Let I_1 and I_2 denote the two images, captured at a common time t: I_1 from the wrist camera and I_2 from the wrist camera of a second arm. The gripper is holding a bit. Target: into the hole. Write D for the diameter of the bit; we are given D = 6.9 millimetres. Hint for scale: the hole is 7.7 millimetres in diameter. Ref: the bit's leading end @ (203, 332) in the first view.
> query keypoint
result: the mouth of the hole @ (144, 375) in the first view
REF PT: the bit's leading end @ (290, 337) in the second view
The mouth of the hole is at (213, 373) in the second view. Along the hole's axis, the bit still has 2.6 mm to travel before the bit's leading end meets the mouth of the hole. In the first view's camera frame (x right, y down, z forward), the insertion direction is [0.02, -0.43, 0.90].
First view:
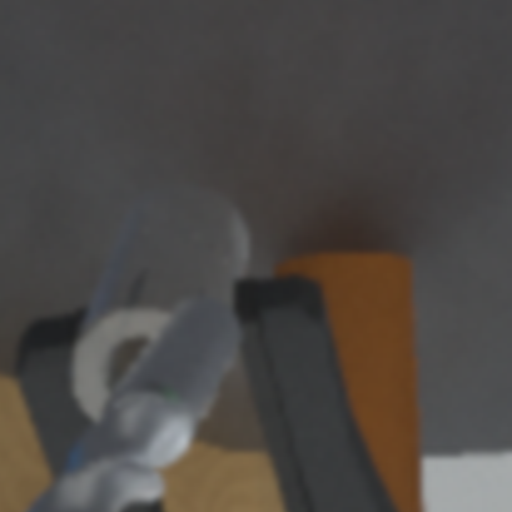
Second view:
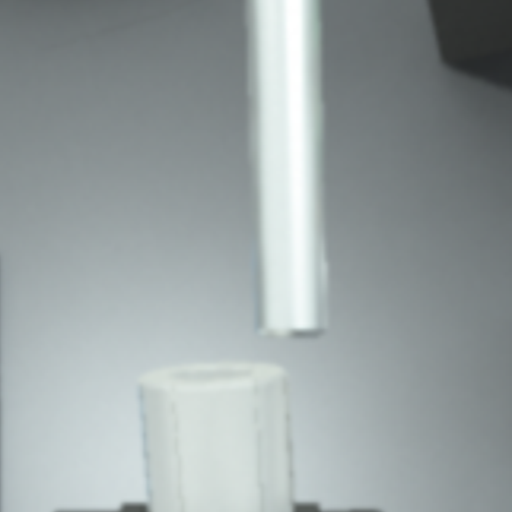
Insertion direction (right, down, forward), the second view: [0.03, 0.97, 0.25]
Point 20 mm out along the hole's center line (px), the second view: (197, 153)
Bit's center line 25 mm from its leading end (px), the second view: (284, 72)
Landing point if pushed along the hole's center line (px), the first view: (206, 321)
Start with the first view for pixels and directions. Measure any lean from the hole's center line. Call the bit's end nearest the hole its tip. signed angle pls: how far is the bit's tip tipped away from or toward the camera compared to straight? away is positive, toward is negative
+10°
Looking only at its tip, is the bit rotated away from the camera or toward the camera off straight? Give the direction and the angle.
Away from the camera, 10°
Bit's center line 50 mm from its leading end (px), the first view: (111, 480)
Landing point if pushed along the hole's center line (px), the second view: (292, 364)
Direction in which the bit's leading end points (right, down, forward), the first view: [0.04, -0.26, 0.96]
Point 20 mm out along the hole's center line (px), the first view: (115, 468)
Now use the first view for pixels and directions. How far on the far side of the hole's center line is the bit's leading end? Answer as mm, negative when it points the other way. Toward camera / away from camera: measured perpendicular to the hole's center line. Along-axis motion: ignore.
-6.9
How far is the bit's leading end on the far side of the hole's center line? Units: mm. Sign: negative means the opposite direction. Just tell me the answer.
-6.9
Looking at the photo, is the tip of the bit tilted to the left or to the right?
To the right.
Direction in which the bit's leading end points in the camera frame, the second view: [0.01, 1.00, 0.06]
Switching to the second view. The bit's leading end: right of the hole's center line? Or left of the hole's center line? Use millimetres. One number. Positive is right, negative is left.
+7.4
